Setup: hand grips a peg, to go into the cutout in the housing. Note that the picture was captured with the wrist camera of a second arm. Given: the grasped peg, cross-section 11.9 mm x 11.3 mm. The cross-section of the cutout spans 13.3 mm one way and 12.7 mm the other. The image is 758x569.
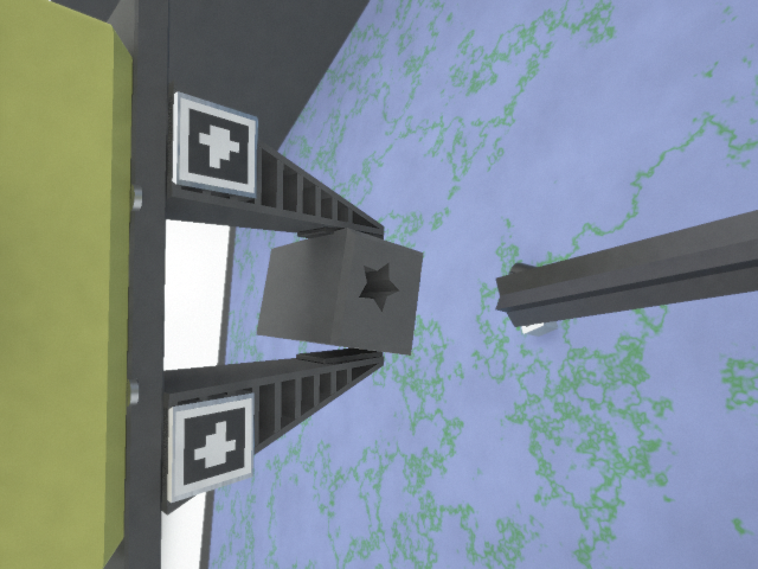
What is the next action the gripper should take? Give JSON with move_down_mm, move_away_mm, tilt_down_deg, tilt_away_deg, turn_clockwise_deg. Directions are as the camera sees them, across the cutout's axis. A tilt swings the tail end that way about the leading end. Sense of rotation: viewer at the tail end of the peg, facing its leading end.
{"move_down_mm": -4.8, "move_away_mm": -14.4, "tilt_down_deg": 9, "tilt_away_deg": -2, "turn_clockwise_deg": -5}
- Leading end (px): (507, 300)
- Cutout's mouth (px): (378, 285)
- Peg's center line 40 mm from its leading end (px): (723, 255)
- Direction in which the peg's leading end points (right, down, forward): [-0.62, 0.20, 0.76]
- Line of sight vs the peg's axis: 56 deg
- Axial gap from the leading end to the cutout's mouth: 29.0 mm
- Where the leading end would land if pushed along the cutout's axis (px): (421, 301)
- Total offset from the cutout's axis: 15.2 mm
